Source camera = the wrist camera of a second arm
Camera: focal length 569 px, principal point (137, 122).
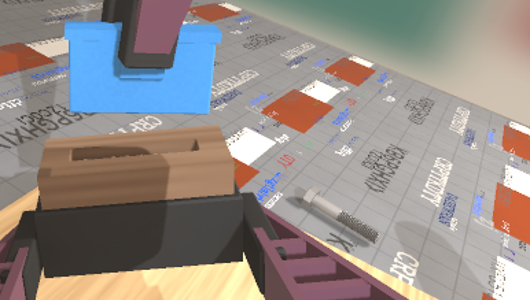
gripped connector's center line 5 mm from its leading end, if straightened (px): (137, 84)
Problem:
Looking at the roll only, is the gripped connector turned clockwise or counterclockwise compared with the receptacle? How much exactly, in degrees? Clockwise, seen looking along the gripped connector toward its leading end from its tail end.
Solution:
1° counterclockwise
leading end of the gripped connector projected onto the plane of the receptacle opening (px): (142, 160)
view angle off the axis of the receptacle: 63°
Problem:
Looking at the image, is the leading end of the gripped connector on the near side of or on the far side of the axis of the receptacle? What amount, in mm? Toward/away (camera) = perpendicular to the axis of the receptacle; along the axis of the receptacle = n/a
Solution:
5.2 mm to the near side
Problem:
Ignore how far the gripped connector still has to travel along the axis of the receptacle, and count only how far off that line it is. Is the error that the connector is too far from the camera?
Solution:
No
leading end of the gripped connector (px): (139, 108)
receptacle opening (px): (133, 149)
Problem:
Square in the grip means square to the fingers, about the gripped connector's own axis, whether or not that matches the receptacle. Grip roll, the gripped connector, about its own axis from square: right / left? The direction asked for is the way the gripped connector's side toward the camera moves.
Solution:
left
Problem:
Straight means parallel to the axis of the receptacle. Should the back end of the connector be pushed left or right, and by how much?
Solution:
Left, 6°
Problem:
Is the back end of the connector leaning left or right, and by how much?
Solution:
Right, 6°
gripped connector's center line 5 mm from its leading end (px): (140, 84)
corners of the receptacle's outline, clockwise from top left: (70, 148), (196, 138), (200, 150), (68, 161)
